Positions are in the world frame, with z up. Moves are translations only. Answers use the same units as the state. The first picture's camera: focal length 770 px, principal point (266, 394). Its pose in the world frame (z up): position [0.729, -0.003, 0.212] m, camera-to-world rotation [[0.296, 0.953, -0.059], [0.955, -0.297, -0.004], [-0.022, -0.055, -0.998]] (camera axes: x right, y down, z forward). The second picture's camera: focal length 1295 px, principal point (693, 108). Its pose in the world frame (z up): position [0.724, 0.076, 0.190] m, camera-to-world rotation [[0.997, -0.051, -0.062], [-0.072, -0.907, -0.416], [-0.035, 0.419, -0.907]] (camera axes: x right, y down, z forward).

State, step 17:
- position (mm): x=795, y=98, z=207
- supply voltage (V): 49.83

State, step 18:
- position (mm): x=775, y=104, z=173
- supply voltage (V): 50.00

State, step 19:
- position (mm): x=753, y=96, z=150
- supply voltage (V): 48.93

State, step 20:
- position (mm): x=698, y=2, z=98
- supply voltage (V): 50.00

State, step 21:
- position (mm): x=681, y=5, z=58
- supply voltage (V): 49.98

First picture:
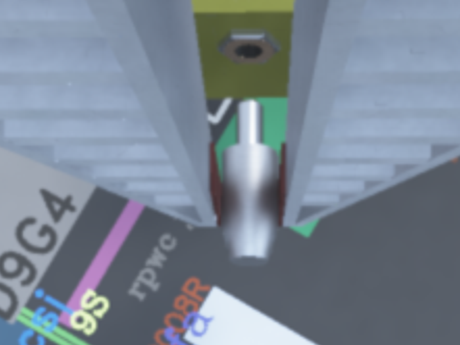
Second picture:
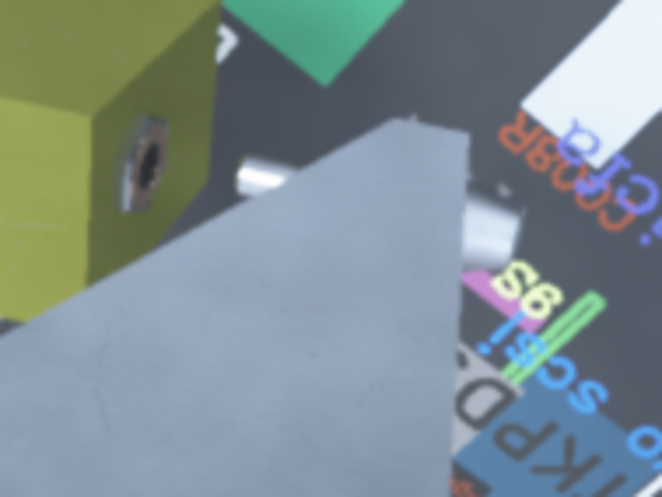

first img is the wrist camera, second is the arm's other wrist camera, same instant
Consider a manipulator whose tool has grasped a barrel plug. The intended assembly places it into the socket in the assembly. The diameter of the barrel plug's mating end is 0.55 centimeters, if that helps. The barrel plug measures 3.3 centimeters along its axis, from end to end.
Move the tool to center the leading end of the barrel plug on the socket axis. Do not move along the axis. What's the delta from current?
x=0, y=0, z=3
